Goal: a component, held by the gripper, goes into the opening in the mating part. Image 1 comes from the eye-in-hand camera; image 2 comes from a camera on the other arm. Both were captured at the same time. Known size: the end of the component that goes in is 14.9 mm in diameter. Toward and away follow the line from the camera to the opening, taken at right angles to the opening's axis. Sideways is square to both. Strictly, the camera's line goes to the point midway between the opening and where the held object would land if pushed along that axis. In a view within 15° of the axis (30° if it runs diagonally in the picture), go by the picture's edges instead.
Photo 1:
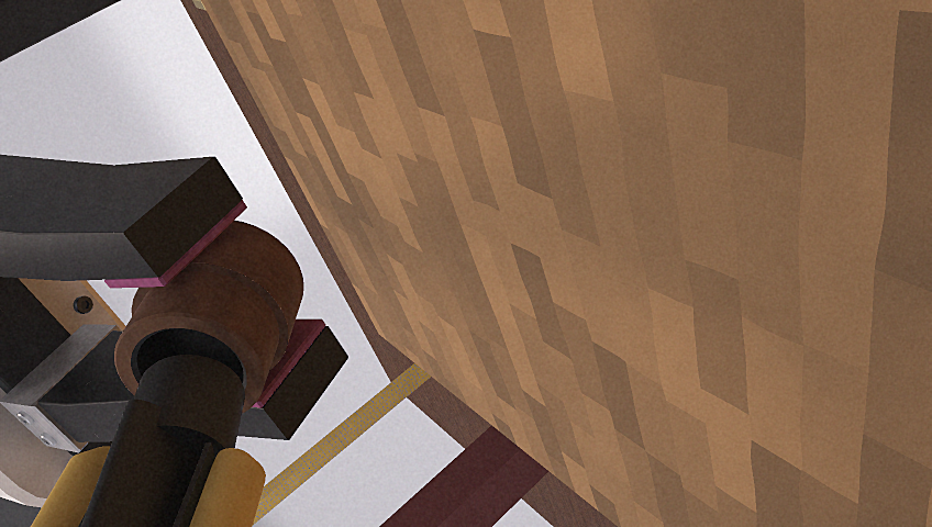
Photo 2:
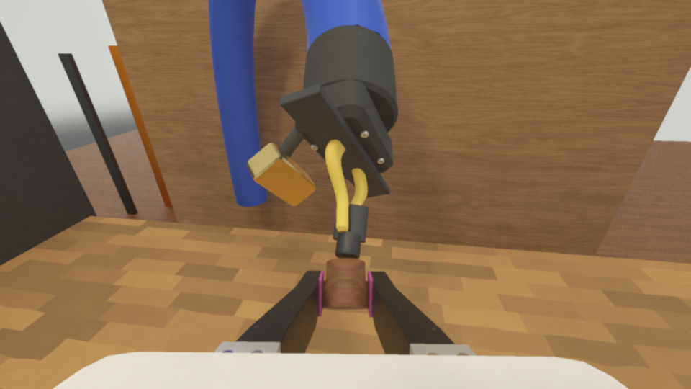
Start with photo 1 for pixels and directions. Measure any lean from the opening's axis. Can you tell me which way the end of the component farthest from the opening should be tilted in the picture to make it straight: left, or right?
Left
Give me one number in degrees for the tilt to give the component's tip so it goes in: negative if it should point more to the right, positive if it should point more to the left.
-6°
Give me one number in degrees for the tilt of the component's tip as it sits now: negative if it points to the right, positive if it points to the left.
+6°
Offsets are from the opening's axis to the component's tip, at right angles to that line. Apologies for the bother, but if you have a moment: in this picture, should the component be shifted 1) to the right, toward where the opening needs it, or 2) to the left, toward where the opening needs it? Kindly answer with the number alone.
2
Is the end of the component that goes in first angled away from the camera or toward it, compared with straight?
toward
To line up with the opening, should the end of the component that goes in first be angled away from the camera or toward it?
away
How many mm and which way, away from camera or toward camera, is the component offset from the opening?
0.9 mm toward the camera.
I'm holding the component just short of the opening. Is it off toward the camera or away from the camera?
It's off toward the camera.
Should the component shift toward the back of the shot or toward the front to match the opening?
Toward the back
